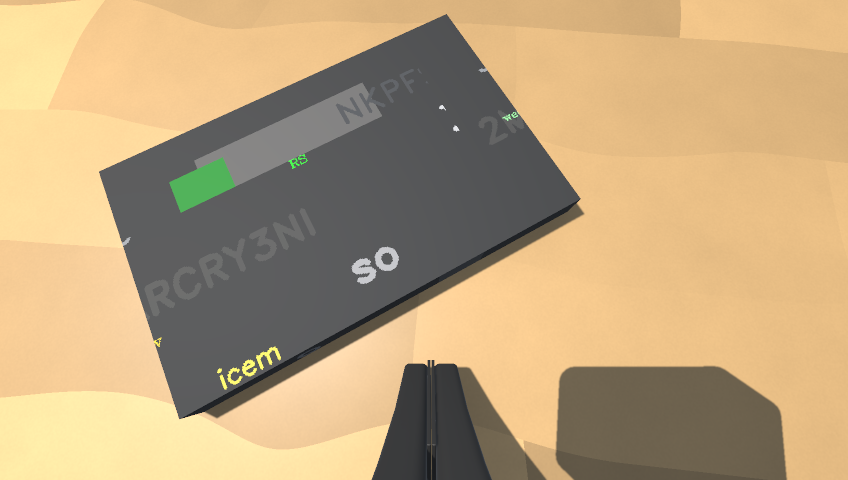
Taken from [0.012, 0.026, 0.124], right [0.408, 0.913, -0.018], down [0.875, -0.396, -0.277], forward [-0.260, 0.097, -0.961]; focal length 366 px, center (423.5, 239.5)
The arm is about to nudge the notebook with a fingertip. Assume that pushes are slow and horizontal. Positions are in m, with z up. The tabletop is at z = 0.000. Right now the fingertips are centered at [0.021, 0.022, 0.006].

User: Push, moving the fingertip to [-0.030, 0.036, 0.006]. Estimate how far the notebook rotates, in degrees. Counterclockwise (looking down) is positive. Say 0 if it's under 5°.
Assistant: 14

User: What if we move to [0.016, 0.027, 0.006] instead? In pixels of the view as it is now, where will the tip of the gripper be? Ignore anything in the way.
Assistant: [436, 356]

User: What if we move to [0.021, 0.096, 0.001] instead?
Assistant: [630, 284]

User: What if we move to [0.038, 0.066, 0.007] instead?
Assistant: [589, 370]

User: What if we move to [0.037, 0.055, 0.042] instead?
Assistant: [606, 401]
